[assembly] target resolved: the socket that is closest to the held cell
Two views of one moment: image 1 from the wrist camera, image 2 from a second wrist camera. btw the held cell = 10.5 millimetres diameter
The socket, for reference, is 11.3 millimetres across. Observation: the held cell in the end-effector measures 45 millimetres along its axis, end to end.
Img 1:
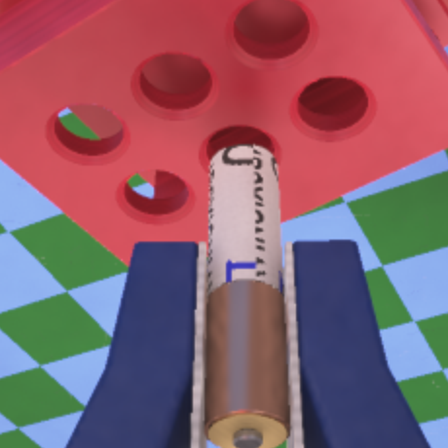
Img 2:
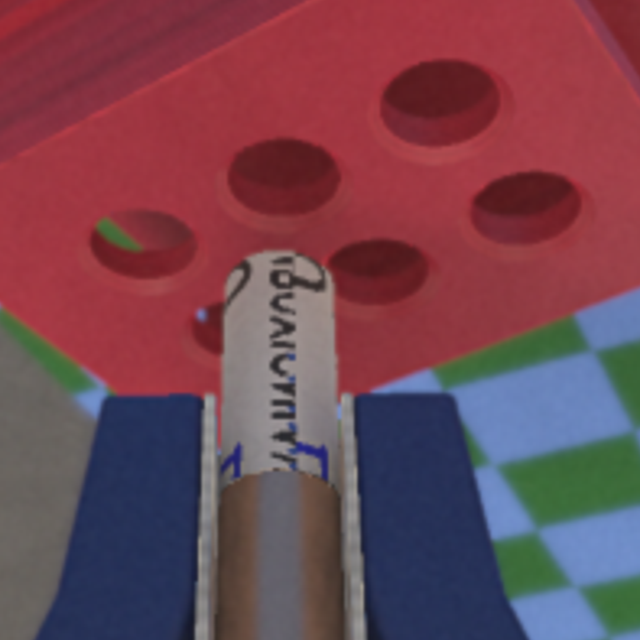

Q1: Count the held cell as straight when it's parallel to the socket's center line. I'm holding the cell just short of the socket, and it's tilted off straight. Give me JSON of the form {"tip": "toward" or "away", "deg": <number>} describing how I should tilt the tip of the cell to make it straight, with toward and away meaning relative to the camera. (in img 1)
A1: {"tip": "away", "deg": 2.5}
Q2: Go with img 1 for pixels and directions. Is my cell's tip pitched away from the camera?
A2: No.
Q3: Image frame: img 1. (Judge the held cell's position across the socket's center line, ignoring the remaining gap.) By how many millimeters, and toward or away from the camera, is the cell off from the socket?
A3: 5.4 mm toward the camera.
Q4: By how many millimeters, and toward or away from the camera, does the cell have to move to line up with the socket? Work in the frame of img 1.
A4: 5.4 mm away from the camera.
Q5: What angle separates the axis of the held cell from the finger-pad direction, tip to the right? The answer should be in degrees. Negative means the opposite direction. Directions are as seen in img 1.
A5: -0.3
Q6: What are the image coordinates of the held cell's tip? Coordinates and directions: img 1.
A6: (243, 166)
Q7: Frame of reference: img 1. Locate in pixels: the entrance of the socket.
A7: (240, 155)
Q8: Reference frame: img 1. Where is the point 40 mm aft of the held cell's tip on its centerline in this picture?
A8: (247, 403)
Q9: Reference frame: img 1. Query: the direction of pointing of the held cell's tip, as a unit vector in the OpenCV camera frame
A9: [0.00, -0.71, 0.71]
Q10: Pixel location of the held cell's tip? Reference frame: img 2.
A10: (279, 284)
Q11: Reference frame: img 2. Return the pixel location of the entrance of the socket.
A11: (283, 187)
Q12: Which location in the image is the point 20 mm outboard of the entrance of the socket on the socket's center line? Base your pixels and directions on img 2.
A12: (286, 350)
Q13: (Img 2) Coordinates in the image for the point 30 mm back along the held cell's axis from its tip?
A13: (279, 553)
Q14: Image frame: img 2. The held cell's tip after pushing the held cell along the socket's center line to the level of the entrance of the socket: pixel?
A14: (278, 224)
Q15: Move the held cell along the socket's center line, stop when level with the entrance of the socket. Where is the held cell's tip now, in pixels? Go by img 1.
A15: (243, 131)
